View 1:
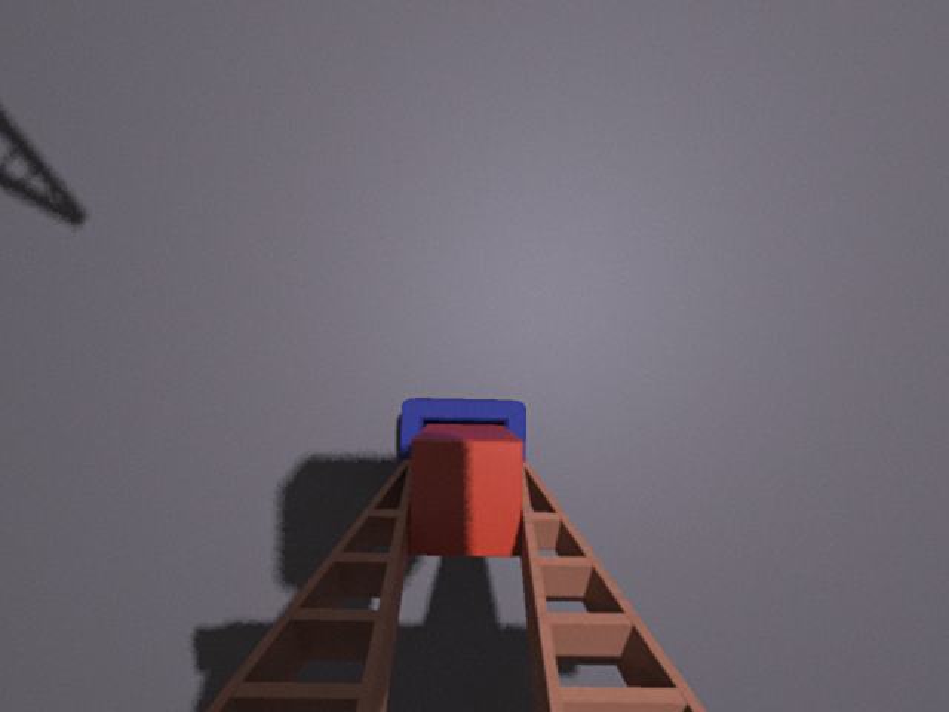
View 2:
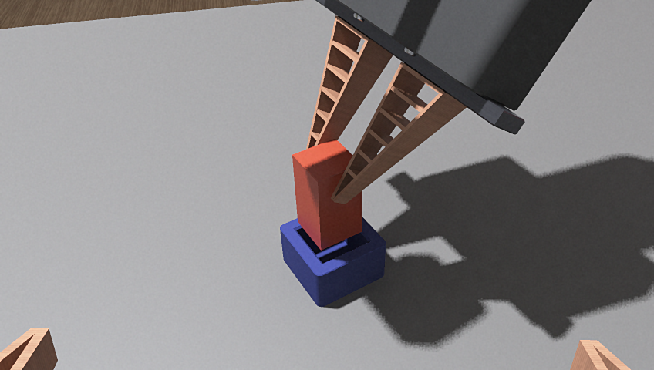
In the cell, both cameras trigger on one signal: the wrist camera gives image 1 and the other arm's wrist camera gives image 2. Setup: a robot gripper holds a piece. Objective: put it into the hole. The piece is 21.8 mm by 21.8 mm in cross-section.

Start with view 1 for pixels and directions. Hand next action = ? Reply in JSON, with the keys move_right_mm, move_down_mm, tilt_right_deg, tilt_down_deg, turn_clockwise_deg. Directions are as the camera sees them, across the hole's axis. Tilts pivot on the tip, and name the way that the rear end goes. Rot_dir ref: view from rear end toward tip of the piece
{"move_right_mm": -0.6, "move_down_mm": 1.0, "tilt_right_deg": 0, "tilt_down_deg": 0, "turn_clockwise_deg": 0}

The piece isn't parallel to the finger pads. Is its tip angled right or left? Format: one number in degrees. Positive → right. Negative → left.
-1

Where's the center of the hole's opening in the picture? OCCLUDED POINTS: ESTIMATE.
[462, 463]

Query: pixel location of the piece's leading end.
[465, 462]

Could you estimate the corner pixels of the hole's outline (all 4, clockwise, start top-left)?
[422, 420], [505, 421], [503, 506], [419, 505]

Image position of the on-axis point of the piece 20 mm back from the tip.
[465, 476]

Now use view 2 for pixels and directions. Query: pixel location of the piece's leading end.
[329, 227]

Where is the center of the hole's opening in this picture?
[332, 234]

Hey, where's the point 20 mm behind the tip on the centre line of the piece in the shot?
[328, 195]

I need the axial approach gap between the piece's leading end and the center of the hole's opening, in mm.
4.9

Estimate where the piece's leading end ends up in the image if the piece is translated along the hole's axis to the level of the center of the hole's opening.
[329, 234]

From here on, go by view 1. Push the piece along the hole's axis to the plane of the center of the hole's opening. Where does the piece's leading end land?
[465, 459]
